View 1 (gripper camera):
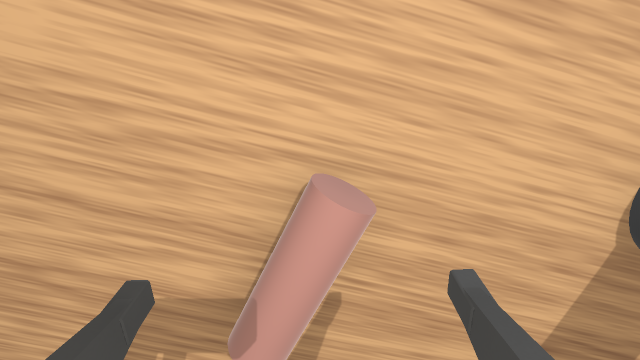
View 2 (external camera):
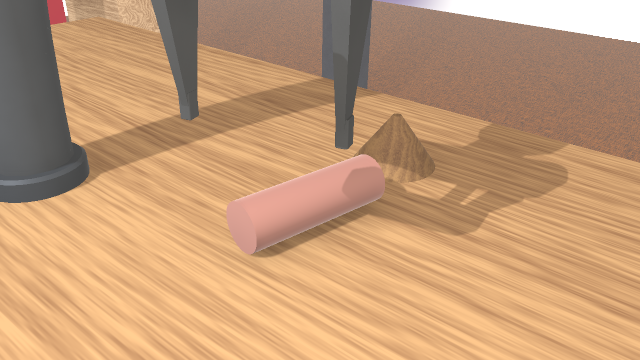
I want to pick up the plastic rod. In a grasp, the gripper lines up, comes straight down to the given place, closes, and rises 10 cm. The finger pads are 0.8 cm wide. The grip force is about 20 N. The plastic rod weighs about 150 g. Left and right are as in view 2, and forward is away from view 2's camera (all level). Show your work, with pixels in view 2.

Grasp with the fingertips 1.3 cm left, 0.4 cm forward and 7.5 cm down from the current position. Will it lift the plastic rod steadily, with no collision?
Open fingertips: (188, 208) and (315, 240)
Their height above the table: 2.6 cm
Way in: clear.
The fingers overlap it by 1.5 cm from their tips.
They meet a corner or a slope.
That's too steep for friction to hold.
Answer: No.
